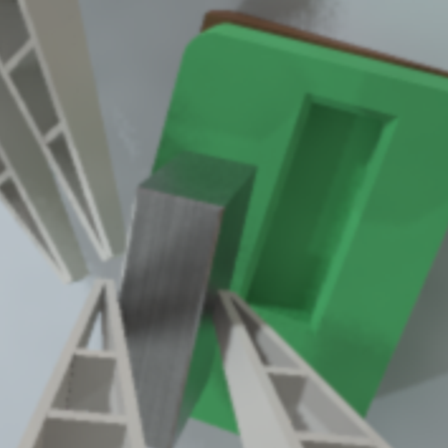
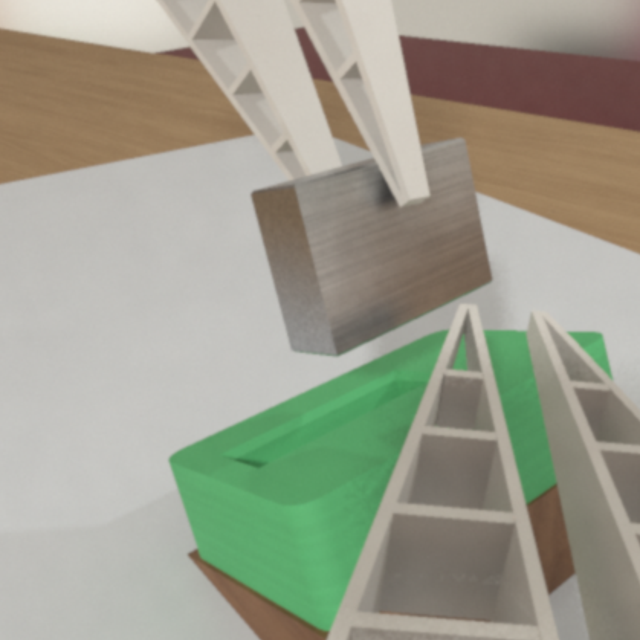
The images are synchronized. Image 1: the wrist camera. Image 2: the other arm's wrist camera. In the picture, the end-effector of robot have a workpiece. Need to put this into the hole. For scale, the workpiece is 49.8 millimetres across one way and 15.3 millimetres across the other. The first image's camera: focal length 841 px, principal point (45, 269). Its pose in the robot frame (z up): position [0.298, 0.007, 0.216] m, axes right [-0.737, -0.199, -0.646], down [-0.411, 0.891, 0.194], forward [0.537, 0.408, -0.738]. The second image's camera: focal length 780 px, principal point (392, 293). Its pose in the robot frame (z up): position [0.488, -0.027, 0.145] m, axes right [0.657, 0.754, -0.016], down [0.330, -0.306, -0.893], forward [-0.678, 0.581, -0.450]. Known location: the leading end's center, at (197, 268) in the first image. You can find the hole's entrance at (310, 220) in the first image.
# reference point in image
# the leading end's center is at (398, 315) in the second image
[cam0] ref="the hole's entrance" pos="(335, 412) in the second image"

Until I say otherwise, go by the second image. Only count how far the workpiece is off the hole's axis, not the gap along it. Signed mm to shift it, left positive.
20.2 mm
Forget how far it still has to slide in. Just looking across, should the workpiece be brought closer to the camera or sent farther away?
farther away
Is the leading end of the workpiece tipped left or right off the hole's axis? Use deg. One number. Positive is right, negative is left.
-2
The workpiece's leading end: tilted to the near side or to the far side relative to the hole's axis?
Far side
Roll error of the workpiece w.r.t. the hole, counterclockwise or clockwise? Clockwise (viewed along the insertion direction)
Counterclockwise
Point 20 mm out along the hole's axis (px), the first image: (305, 247)
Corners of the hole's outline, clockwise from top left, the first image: (311, 103), (386, 123), (309, 327), (243, 305)
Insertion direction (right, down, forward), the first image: [0.33, -0.33, 0.89]
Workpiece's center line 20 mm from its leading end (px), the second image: (379, 229)
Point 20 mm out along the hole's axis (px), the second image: (312, 334)
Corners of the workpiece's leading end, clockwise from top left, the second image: (295, 352), (446, 283), (489, 283), (338, 356)
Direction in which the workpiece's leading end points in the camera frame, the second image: [0.22, 0.95, 0.22]
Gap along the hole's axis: 20.8 mm
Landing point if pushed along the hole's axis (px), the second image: (422, 401)
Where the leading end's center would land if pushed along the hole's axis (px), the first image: (212, 239)
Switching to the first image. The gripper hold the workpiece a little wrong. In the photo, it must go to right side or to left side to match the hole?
Right side
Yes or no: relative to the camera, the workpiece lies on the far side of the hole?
Yes
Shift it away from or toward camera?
Toward
